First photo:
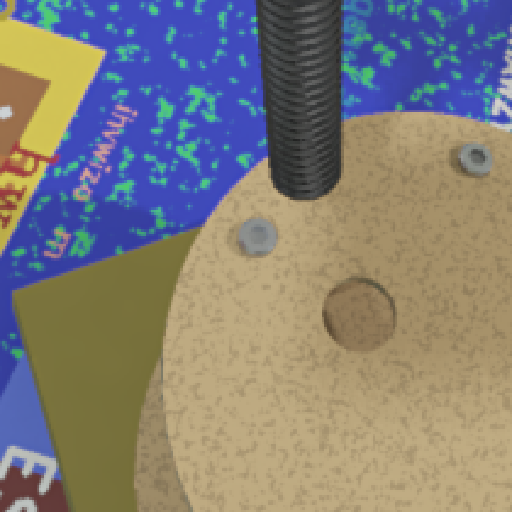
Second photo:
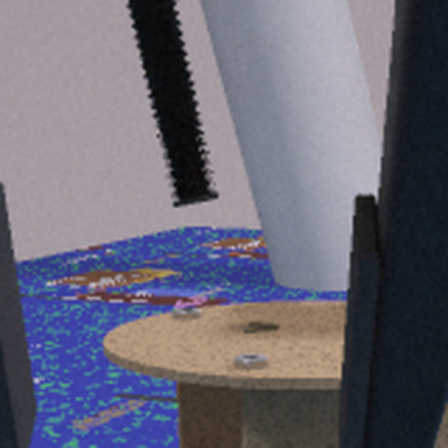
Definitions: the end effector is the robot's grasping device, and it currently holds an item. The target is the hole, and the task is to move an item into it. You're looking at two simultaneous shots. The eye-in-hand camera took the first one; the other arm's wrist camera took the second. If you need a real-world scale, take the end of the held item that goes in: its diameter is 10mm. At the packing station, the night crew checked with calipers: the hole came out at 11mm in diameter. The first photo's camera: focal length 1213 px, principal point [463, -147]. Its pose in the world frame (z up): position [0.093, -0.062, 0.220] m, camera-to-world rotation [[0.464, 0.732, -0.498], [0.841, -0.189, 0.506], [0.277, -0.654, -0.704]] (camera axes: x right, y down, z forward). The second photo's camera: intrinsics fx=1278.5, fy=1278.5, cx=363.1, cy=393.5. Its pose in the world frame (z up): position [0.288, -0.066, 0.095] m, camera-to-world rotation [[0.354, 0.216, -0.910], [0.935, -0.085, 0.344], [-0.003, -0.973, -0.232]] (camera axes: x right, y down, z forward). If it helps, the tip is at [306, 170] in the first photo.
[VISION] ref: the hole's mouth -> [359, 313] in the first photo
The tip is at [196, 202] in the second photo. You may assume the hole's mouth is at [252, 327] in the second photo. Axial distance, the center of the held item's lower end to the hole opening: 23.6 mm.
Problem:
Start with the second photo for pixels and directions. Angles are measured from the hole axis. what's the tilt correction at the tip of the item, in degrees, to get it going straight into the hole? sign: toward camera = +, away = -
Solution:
-6°
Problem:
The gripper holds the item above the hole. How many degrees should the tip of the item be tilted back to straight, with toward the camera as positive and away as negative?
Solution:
-6°
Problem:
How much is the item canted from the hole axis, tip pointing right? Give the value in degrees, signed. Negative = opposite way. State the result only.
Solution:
11
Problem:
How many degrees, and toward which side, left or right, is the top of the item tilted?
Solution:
11 degrees, left
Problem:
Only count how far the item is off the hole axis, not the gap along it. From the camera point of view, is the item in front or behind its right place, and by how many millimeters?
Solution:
Behind, 11.5 mm
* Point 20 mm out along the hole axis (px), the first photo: [392, 255]
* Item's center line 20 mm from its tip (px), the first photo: [302, 81]
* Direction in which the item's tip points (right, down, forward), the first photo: [-0.07, 0.72, 0.69]
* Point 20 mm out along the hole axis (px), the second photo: [250, 225]
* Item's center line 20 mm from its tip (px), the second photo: [174, 103]
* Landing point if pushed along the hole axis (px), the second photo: [200, 318]
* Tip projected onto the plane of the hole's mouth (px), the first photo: [276, 246]
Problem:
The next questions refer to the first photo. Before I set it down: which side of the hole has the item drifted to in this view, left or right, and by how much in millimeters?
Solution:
Left, 15.1 millimeters
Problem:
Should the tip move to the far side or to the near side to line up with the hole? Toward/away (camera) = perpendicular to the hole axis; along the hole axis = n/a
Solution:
Near side
